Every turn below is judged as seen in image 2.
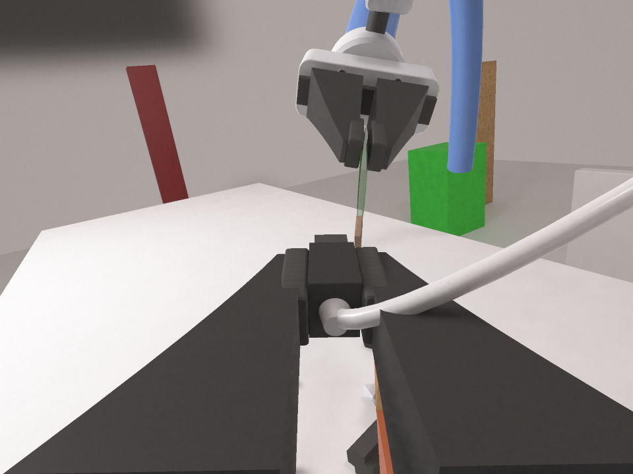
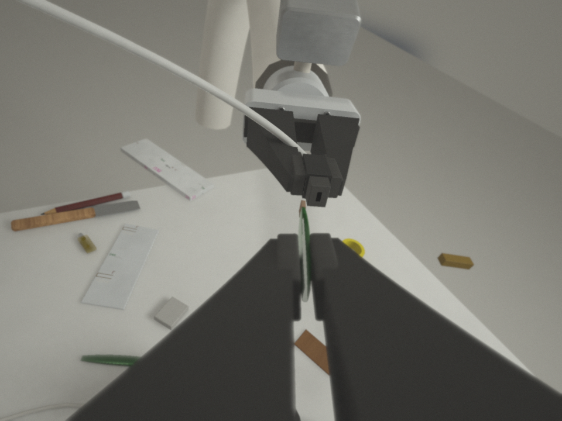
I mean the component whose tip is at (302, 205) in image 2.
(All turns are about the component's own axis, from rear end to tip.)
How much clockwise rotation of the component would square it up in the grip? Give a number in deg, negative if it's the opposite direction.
-12
